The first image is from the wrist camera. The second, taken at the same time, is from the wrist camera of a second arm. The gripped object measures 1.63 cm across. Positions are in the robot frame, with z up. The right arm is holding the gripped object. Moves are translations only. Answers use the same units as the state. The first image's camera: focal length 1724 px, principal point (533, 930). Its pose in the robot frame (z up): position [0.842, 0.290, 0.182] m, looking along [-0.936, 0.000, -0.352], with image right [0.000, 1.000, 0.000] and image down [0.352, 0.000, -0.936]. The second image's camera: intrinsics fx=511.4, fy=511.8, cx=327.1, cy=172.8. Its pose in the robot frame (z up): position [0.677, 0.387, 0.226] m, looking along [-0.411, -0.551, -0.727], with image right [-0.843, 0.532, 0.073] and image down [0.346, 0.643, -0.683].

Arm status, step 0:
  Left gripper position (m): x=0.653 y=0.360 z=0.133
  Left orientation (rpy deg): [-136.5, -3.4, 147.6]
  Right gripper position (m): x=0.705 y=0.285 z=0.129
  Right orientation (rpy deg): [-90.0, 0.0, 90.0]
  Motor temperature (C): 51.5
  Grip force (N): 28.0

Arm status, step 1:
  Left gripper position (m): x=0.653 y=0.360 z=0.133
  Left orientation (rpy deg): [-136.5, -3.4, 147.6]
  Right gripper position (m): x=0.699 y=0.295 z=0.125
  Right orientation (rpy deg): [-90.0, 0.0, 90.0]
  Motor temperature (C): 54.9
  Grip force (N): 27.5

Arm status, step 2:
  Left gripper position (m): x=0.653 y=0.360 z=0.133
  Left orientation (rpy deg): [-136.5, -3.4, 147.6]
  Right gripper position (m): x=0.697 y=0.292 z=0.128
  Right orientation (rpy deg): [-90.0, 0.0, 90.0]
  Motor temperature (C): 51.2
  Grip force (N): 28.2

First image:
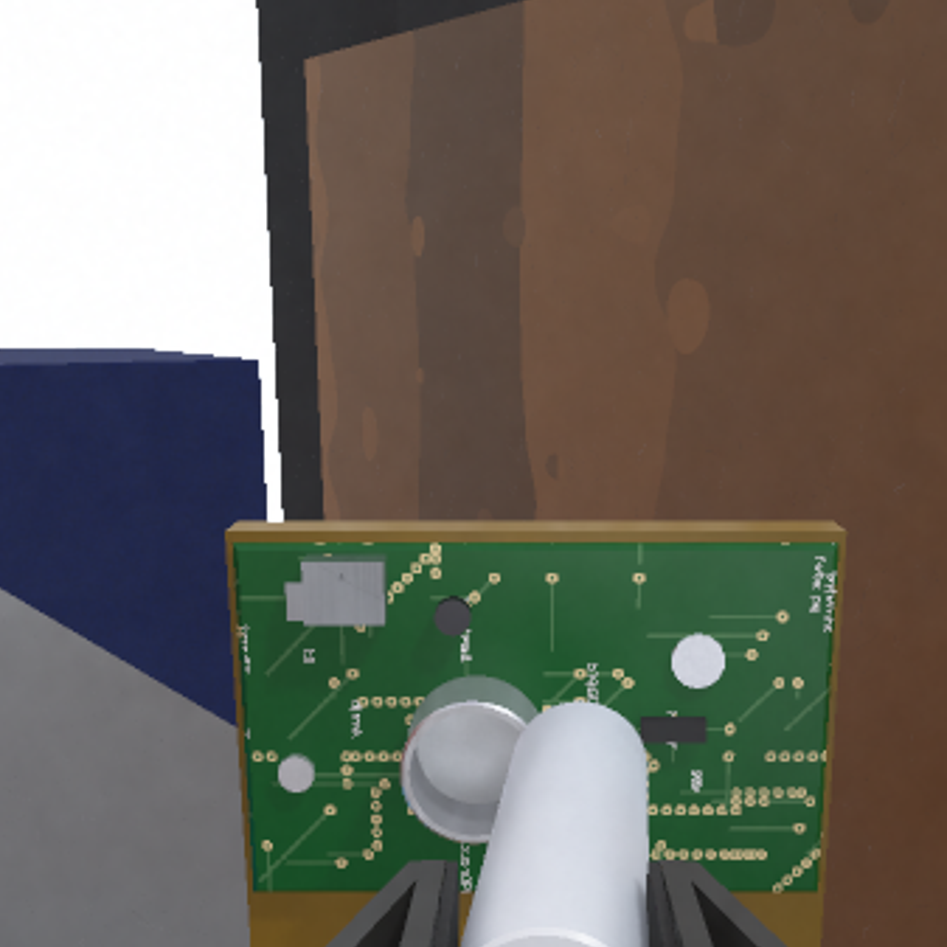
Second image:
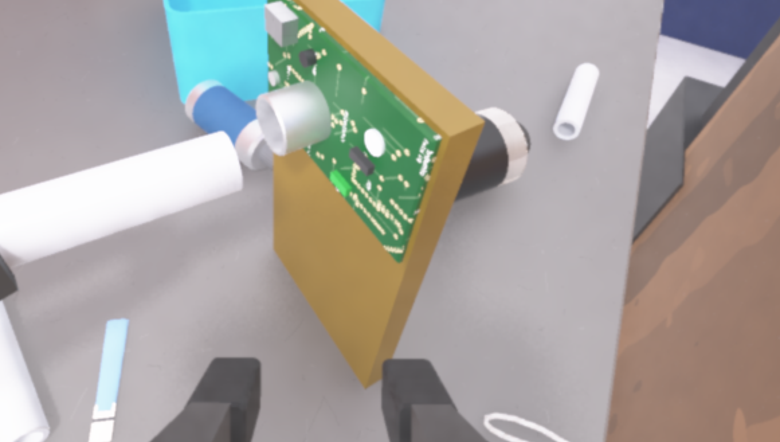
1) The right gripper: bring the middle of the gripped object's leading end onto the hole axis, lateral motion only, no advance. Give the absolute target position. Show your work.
Now at x=0.697 y=0.292 z=0.128
Move by x=0.000 y=-0.013 z=-0.006
x: 0.697 + 0.000 = 0.697
y: 0.292 - 0.013 = 0.279
z: 0.128 - 0.006 = 0.122
Answer: x=0.697 y=0.279 z=0.122
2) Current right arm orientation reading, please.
[-90.0, 0.0, 90.0]
